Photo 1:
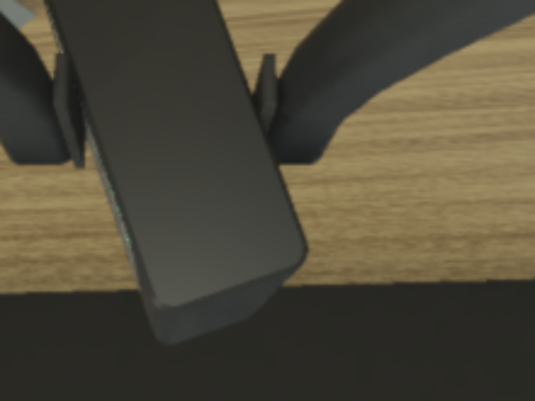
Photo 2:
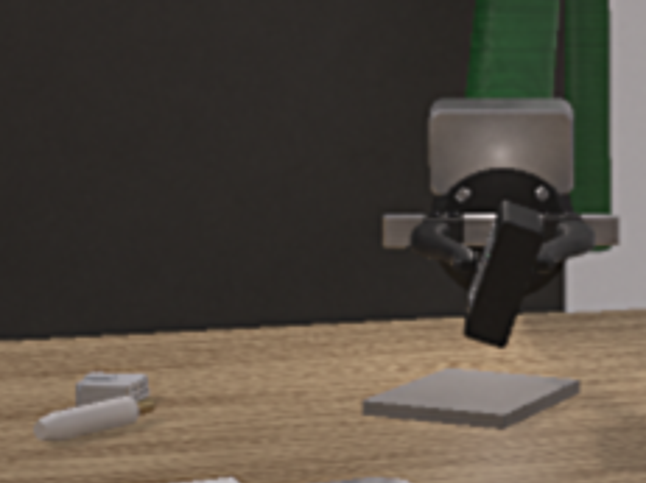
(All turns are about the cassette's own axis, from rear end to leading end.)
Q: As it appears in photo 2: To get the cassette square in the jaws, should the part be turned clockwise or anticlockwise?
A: anticlockwise
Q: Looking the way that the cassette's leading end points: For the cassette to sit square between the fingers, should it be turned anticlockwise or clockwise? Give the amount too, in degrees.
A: clockwise, 19°
